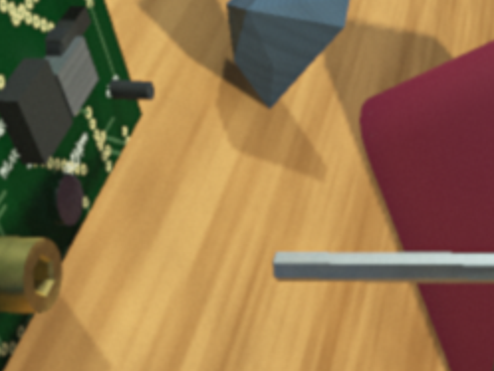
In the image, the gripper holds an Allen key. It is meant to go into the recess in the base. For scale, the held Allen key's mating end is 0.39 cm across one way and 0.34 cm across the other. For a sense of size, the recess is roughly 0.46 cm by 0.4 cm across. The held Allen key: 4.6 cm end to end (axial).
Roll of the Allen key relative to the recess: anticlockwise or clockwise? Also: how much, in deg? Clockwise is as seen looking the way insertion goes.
Can't tell exactly from this view: probably between 8 deg clockwise and 21 deg anticlockwise. I'd look again from closer, or from another side.
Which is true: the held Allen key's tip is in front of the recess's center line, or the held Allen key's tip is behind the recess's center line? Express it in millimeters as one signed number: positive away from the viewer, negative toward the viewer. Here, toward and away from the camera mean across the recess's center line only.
1.6
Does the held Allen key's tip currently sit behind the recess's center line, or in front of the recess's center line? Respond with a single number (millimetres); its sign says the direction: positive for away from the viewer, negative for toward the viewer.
1.6
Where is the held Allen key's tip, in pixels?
[275, 266]
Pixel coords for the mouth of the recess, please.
[43, 275]
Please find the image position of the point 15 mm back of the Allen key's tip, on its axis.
[393, 267]
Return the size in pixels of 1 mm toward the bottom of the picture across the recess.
8.0
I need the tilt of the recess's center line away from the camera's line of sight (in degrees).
63 deg
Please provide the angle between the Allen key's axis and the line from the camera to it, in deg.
76 deg
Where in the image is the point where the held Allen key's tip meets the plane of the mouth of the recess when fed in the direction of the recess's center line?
[51, 259]
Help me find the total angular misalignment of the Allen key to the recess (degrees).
2 deg
